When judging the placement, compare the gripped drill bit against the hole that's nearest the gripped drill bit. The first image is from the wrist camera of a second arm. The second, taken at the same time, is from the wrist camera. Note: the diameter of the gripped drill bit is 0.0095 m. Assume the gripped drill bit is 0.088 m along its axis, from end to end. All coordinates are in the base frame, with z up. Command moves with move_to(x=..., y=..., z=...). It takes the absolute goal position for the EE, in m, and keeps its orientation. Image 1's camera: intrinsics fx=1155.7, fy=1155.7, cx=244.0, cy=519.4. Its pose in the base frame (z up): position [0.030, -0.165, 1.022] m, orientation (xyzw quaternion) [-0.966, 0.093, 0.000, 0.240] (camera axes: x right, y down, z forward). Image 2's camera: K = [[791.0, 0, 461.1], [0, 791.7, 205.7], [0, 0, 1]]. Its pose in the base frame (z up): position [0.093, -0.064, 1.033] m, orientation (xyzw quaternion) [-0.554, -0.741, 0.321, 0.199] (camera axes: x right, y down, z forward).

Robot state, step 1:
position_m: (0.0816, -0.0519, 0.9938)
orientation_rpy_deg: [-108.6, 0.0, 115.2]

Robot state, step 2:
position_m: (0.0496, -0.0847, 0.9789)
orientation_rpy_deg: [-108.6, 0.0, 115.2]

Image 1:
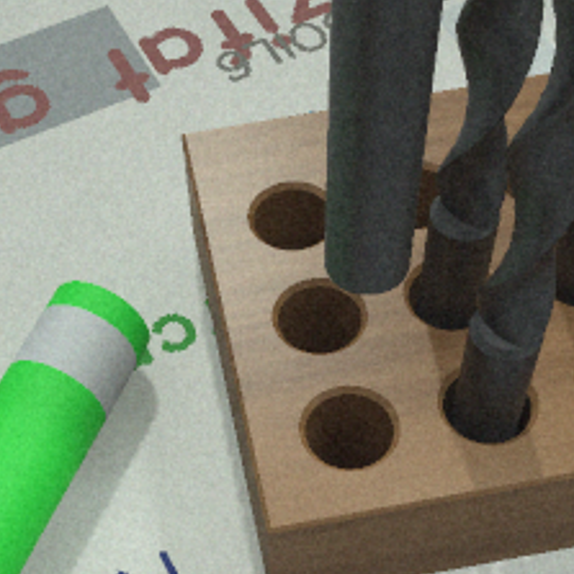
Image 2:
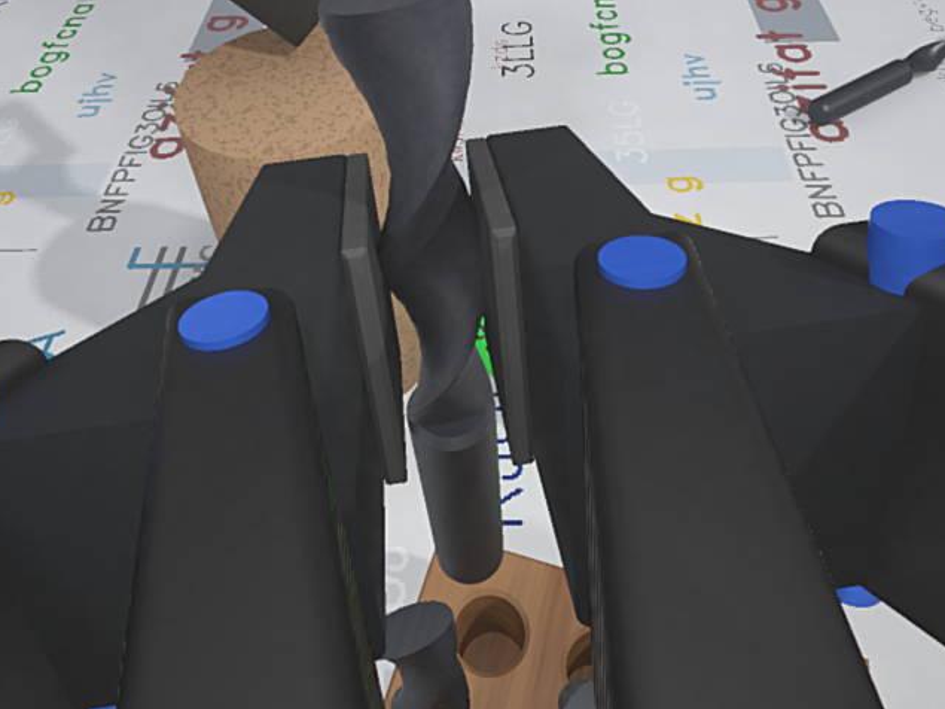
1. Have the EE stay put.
move_to(x=0.0496, y=-0.0847, z=0.9789)
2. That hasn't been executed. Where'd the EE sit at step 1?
(0.0816, -0.0519, 0.9938)
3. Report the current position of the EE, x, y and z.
(0.0496, -0.0847, 0.9789)
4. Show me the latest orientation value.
[-108.6, 0.0, 115.2]
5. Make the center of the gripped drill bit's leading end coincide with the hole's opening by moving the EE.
move_to(x=0.0493, y=-0.0834, z=0.9434)
